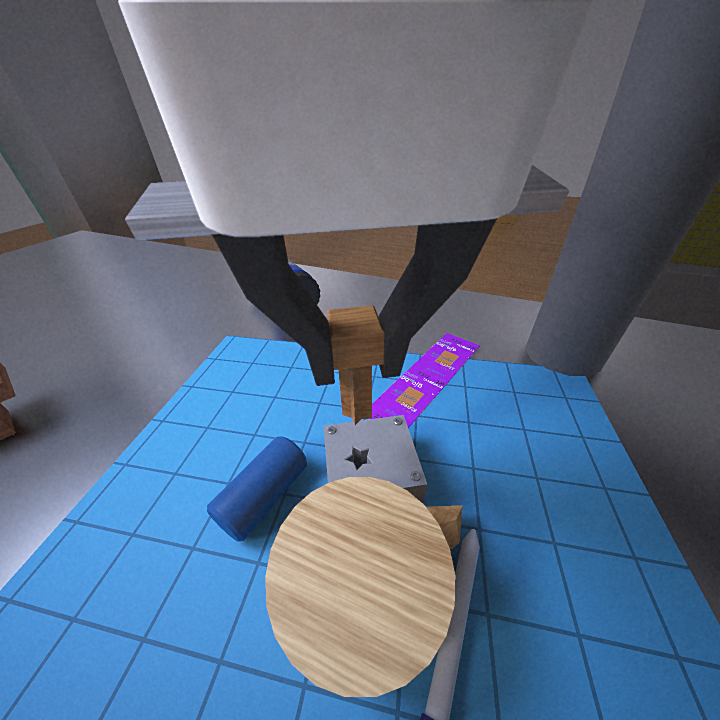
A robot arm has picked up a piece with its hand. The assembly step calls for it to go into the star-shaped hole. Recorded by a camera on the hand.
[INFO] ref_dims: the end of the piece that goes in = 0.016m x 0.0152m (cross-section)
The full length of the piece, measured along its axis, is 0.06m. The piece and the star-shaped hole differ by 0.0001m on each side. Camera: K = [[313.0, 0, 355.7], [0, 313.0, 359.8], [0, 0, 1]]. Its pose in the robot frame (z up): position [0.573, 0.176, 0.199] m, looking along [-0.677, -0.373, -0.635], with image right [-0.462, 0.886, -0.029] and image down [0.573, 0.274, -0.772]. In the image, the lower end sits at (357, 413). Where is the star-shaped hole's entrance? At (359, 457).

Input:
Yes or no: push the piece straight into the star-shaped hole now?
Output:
Yes. It's lined up and straight, so push it straight in.
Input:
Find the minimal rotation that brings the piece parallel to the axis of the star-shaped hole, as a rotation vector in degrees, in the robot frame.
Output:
[0, 0, 0]
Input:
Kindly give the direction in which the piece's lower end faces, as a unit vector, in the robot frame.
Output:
[0.00, 0.00, -1.00]
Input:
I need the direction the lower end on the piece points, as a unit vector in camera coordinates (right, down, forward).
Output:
[0.03, 0.77, 0.64]
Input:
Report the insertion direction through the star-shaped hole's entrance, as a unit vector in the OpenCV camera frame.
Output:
[0.03, 0.77, 0.63]
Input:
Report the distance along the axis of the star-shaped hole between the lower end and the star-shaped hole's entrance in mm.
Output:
41.5 mm
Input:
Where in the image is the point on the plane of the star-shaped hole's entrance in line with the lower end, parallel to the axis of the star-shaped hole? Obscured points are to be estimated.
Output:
(359, 457)
